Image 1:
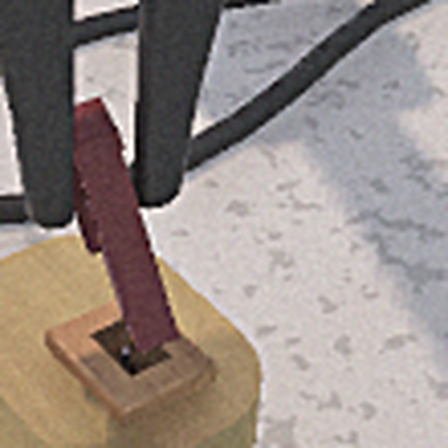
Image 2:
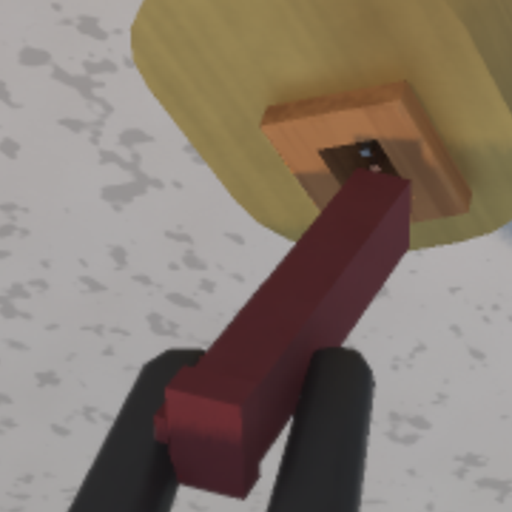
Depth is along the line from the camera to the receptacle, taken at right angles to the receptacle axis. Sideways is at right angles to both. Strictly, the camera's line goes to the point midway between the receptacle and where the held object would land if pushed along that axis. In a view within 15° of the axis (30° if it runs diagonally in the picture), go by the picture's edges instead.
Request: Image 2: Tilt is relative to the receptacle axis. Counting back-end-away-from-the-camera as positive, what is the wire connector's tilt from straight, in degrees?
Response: -9 degrees
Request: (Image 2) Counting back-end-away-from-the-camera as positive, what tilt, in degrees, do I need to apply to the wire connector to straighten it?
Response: 9 degrees
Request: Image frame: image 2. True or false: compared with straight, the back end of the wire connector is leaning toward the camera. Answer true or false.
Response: true
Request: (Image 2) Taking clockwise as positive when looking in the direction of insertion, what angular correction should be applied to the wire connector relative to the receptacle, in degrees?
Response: -21°
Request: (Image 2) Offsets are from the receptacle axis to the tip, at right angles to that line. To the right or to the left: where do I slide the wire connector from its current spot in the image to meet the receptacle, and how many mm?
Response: To the left, 2 mm
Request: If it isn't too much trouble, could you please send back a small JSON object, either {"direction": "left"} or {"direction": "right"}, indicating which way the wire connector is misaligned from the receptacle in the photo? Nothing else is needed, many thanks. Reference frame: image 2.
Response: {"direction": "right"}
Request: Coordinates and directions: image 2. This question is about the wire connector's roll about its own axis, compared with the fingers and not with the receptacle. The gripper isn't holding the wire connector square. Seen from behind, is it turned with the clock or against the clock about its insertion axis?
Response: It's turned with the clock.
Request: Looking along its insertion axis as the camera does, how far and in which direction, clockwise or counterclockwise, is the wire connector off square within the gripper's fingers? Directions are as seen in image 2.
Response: It's 6° clockwise off square in the fingers.
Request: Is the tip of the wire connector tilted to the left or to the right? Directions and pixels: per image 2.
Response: The tip is tilted to the right.
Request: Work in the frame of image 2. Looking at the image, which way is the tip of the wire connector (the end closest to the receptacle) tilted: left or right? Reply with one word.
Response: right
